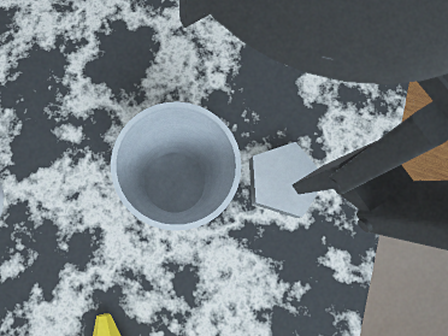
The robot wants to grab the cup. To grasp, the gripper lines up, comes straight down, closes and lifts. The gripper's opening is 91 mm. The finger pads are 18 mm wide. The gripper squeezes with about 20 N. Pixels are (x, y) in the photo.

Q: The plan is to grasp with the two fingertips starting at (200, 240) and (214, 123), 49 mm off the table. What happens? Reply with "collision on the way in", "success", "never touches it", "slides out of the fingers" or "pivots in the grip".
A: success
